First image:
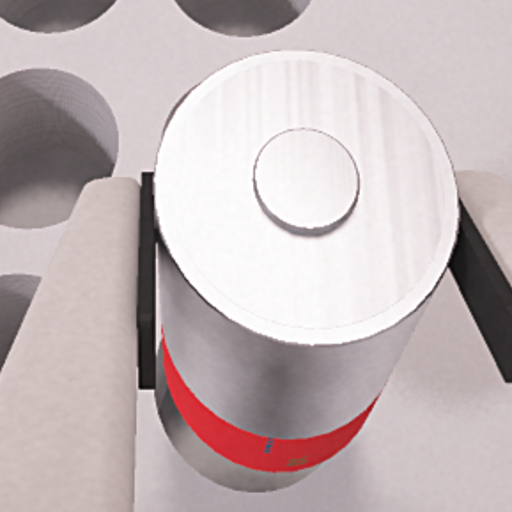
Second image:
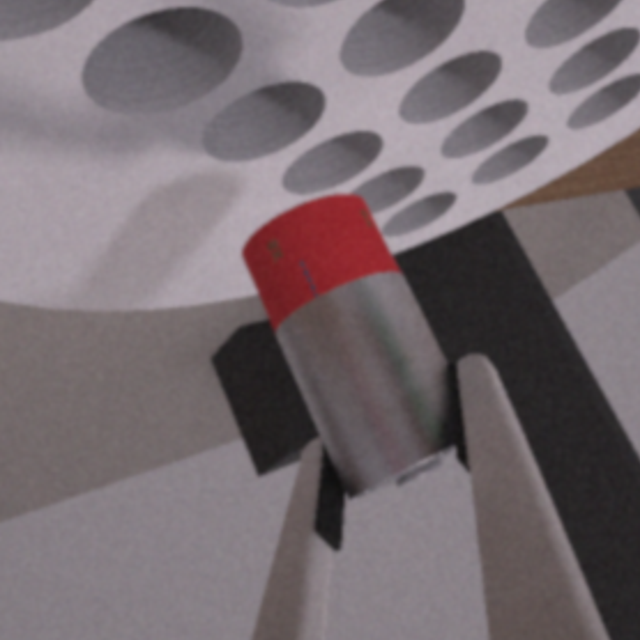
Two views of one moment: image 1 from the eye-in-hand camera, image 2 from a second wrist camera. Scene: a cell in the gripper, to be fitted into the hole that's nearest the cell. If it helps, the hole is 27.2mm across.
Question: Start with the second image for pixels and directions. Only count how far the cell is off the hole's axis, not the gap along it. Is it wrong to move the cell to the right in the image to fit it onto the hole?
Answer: No
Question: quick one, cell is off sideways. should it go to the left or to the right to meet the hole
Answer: to the right
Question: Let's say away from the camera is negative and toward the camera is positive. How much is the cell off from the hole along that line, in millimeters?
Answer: +2.2 mm
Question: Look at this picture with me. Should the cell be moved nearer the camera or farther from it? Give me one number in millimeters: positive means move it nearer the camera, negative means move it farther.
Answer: -2.2 mm
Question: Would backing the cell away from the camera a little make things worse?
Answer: No
